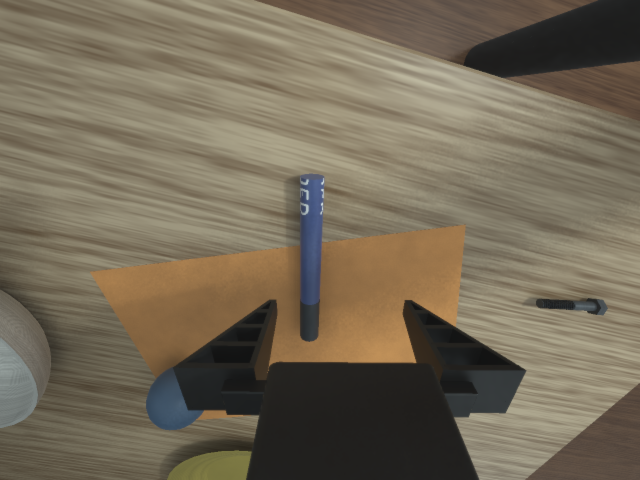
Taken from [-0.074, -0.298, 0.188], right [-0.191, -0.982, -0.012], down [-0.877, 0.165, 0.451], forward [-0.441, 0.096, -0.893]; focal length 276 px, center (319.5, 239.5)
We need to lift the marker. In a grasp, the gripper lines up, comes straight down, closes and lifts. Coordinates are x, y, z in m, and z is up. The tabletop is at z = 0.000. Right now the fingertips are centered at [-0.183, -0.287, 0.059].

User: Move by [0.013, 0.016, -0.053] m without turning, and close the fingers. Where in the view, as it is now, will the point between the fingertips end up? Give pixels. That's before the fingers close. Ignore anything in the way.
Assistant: [312, 249]

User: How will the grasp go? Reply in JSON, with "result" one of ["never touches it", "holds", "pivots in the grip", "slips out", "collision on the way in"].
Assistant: {"result": "holds"}

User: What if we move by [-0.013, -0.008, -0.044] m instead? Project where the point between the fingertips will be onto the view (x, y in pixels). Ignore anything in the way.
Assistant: [349, 279]
